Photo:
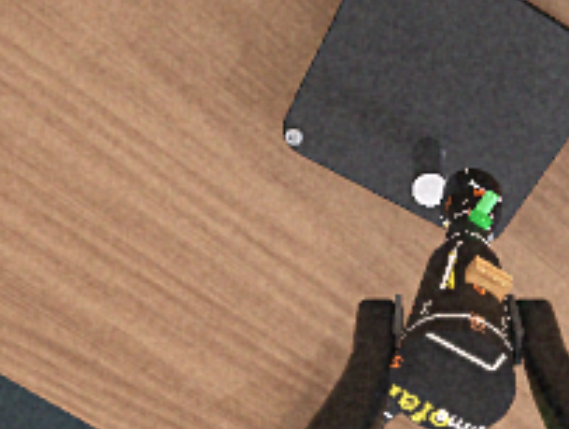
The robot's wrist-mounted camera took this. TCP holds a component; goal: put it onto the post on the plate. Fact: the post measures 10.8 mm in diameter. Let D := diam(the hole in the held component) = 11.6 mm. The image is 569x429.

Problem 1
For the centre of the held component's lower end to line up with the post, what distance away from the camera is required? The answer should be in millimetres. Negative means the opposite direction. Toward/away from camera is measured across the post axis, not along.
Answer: 1.7
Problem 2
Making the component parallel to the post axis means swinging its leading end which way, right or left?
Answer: Left
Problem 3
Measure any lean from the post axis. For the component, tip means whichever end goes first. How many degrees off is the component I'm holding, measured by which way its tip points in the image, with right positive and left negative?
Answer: 6.2°
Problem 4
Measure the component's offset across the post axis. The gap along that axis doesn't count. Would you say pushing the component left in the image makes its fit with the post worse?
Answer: No
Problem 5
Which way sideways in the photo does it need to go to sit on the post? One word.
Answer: left
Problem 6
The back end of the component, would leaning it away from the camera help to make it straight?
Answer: Yes
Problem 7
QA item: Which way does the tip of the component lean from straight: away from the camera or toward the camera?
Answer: The tip leans 2.9° away from the camera.
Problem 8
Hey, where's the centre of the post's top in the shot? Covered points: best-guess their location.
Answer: [430, 189]
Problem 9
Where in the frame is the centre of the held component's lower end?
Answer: [471, 196]
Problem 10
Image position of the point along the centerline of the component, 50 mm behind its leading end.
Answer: [463, 277]
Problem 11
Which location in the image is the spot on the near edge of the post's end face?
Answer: [428, 173]
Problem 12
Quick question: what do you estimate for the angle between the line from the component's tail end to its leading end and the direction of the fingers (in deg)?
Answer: 6.9 degrees
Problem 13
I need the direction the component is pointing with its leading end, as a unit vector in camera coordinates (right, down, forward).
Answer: [0.11, -0.46, 0.88]
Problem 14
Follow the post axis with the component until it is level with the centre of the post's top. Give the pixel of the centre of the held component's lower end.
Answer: [468, 179]
